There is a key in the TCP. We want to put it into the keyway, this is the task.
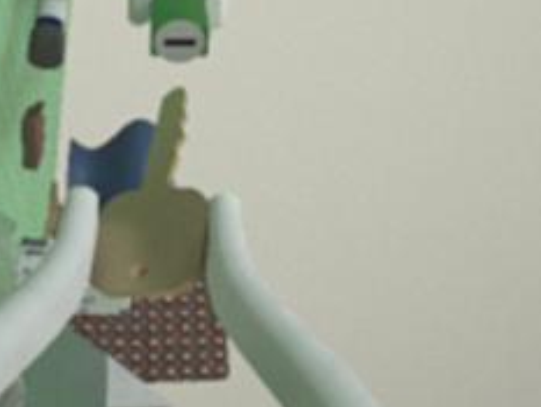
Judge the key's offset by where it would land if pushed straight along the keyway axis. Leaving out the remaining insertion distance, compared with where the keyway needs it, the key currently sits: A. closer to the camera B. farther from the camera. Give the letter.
B
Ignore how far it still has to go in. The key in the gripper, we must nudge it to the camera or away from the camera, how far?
To the camera, 2.1 mm.
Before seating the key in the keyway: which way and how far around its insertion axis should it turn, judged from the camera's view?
clockwise 25°
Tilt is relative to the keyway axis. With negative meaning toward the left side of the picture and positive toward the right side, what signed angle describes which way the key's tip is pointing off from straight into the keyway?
+11°
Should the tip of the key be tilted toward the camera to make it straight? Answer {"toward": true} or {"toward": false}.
{"toward": false}
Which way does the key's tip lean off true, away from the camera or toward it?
Toward
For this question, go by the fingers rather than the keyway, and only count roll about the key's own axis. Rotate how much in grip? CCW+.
-26°
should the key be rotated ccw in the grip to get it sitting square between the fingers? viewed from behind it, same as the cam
no
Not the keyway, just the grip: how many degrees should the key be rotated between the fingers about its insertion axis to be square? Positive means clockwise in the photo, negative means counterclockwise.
26°
